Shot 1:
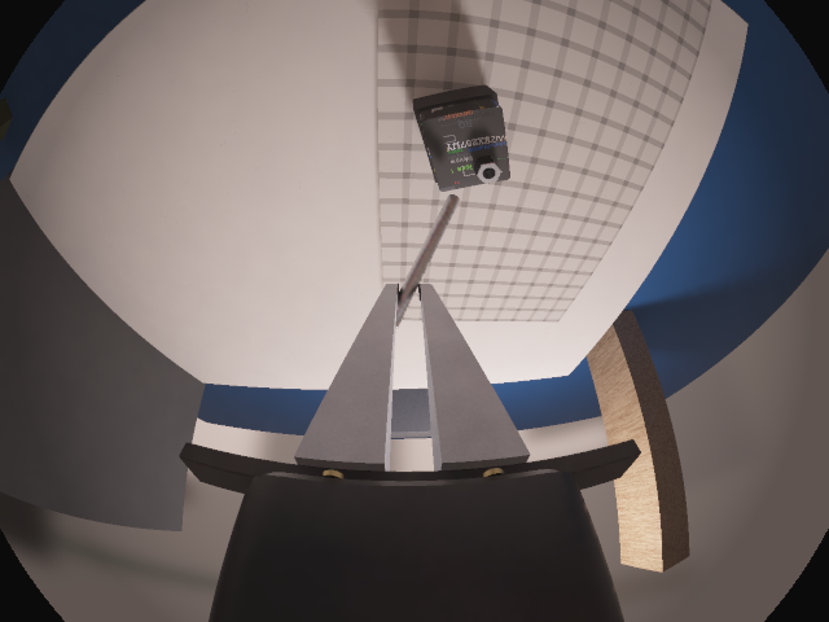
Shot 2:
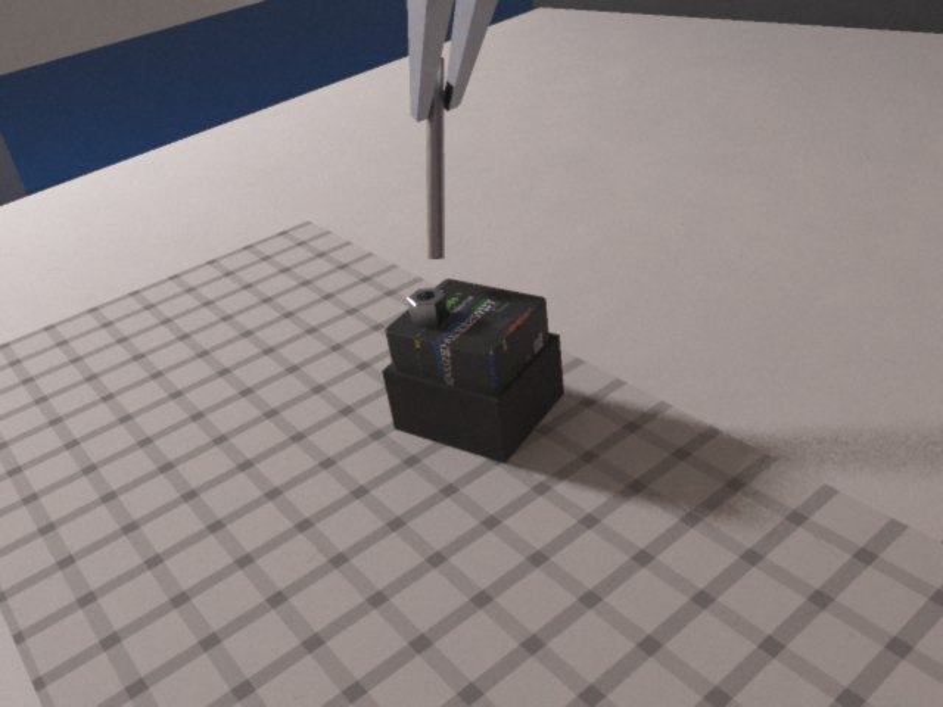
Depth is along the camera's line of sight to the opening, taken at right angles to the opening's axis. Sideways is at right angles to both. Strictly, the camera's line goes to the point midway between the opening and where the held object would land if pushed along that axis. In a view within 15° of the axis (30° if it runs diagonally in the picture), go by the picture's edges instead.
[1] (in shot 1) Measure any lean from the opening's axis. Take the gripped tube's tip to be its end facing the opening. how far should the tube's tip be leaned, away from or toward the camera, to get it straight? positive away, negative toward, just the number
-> +10°

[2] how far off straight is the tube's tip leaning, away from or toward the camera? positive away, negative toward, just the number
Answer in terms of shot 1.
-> -10°

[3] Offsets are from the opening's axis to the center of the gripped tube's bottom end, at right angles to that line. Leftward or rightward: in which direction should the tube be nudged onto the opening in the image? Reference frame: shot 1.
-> Rightward

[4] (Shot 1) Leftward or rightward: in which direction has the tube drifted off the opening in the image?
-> Leftward

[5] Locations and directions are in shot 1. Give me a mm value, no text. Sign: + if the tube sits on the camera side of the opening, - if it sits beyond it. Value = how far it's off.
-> -9

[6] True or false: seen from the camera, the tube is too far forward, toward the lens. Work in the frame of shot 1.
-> False

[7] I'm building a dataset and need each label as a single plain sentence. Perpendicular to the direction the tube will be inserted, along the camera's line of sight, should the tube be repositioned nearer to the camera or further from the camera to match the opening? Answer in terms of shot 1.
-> It should be repositioned nearer to the camera.

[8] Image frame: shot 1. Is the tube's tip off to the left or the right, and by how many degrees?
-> The right, 32°

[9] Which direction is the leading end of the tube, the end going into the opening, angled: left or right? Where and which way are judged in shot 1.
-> right

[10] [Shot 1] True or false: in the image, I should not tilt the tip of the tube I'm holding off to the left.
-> False
